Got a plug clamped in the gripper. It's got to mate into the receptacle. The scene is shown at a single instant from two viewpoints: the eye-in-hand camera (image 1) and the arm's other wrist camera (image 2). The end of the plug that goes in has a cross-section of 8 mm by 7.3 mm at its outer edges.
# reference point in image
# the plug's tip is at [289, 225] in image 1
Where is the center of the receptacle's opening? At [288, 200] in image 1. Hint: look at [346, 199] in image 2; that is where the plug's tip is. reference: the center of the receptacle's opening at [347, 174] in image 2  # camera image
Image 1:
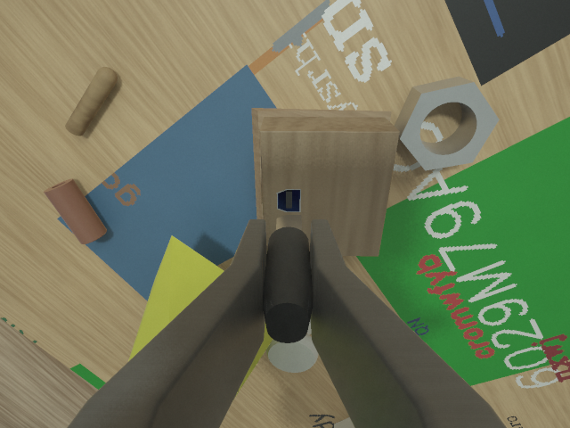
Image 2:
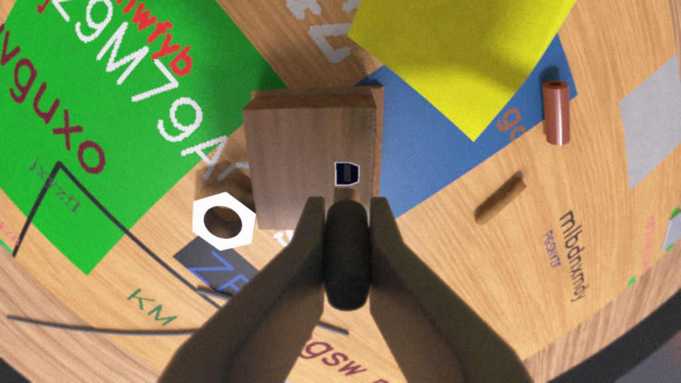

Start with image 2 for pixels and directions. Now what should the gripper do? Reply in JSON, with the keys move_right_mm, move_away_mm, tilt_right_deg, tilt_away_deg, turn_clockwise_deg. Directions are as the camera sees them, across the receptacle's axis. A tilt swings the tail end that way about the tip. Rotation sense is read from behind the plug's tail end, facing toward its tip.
{"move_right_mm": 0.1, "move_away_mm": 0.0, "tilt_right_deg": 0, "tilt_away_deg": 0, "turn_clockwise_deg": 0}
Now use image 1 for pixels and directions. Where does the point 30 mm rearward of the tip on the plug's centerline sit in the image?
[287, 296]
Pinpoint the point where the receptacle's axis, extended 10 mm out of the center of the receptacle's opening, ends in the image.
[288, 215]
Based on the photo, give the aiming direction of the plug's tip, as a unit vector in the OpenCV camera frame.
[0.02, -0.49, 0.87]
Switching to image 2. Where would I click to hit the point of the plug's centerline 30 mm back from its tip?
[347, 267]
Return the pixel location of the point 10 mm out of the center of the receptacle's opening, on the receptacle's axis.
[347, 188]
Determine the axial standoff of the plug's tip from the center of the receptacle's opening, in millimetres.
16.6 mm
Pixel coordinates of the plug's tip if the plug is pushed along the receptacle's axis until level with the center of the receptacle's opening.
[346, 174]
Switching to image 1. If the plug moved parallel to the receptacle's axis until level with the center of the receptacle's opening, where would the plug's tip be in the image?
[289, 200]
